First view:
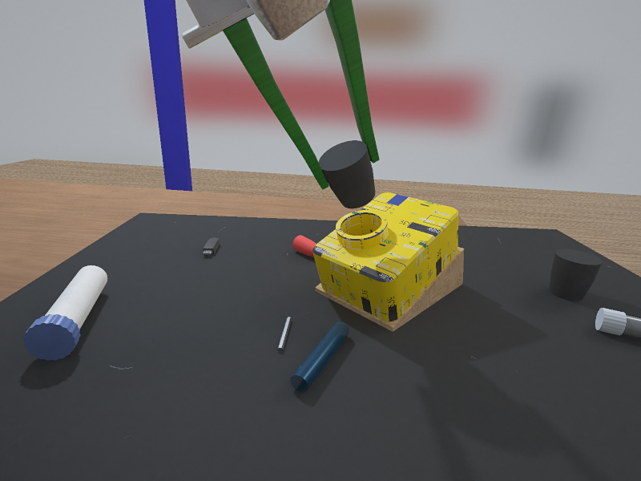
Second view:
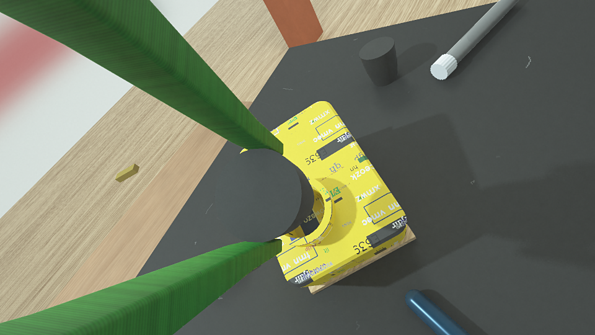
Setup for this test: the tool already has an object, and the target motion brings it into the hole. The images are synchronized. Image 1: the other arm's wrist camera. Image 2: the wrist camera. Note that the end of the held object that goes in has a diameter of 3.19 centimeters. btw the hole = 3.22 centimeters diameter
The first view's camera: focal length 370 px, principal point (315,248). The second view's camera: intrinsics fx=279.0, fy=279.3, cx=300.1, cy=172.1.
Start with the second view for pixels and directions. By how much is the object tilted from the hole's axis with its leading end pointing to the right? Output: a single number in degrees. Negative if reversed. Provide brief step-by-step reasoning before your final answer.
Leading end at (288,198)
30 mm back along its center line: (263,195)
If it were straight, that would be at (259,179)
The difference has a component of 3.2 px to the right
At about 2.38 px/mm, that's 3.2 / 2.38 = 1.3 mm
Its tail end leans asin(1.3 / 30) = 2° that way, so its leading end points to the left
Answer: -2
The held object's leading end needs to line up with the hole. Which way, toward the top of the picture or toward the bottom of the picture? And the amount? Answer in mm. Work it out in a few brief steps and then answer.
Leading end at (288,198), hole at (297,209)
Gap along the axis ≈ 26.4 mm
Pushed straight in, it lands at (305,210)
Its miss has a component of 1.3 px toward the bottom of the picture
Scale that way ≈ 1.74 px/mm
Offset = 1.3 / 1.74 = 0.7 mm
Answer: up, 0.7 mm
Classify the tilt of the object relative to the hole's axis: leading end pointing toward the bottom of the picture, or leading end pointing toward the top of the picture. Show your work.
Leading end at (288,198)
30 mm back along its center line: (263,195)
If it were straight, that would be at (259,179)
The difference has a component of 15.2 px toward the bottom of the picture
At about 2.52 px/mm, that's 15.2 / 2.52 = 6.0 mm
Its tail end leans asin(6.0 / 30) = 12° that way, so its leading end points toward the top of the picture
Answer: up
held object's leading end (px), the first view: (358,196)
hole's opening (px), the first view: (361,223)
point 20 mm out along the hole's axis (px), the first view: (357,201)
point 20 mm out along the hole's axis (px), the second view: (284,201)
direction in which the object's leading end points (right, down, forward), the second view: [0.28, 0.13, 0.95]
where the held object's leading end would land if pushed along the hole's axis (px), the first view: (362,226)
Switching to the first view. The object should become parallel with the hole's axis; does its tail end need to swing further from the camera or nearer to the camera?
further
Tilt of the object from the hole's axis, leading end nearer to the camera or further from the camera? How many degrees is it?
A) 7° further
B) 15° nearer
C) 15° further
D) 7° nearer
A
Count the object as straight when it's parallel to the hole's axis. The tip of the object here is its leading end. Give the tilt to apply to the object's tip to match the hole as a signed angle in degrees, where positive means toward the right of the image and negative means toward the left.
-10°
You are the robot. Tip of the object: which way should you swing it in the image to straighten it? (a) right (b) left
b
